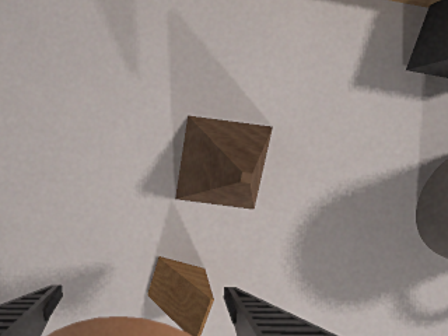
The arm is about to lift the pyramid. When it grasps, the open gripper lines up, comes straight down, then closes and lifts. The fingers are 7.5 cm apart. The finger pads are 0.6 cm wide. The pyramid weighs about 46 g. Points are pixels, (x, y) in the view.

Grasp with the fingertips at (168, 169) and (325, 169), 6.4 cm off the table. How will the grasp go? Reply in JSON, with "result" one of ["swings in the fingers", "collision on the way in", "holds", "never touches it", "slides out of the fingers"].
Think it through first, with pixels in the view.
Way in: clear.
The fingers overlap it by 0.3 cm from their tips.
Width at the pads: 0.6 cm
Once gripped, the pads press on it about 25° from head-on.
Weight: about 46 g
Center of mass: (227, 167), 0.2 cm horizontally from the middle of where it's gripped
The pads can hold that.
Answer: {"result": "holds"}
